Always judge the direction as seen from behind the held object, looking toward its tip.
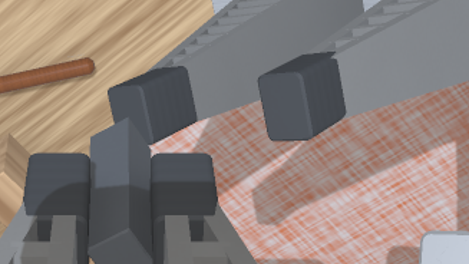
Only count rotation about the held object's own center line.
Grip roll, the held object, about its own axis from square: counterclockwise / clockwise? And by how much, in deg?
counterclockwise, 31°

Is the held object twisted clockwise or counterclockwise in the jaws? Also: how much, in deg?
counterclockwise, 31°
